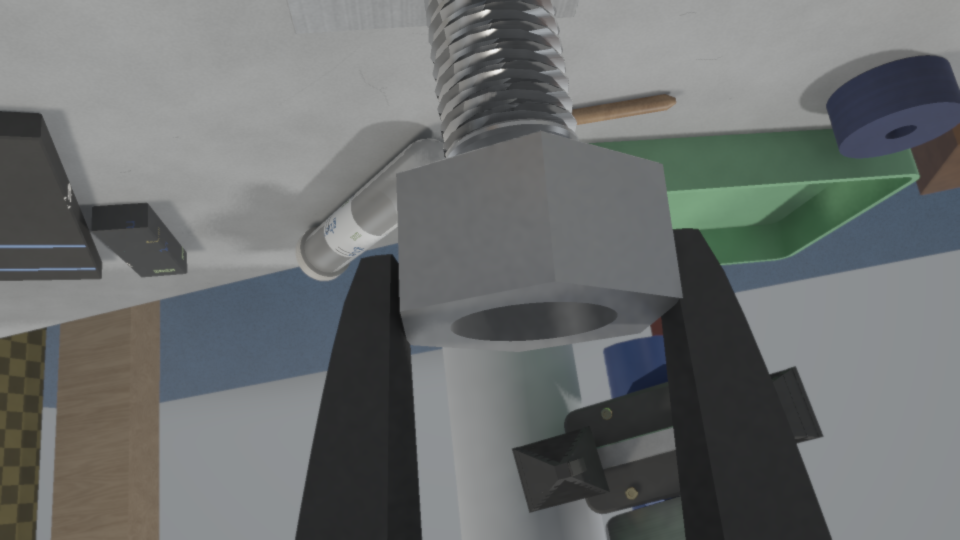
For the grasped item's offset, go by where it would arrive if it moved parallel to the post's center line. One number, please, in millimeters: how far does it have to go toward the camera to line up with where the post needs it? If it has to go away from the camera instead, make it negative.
-7 mm
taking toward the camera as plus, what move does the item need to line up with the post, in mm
-7 mm
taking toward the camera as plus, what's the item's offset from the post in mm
+7 mm
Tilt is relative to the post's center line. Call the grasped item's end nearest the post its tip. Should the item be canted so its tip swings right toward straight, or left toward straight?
Left
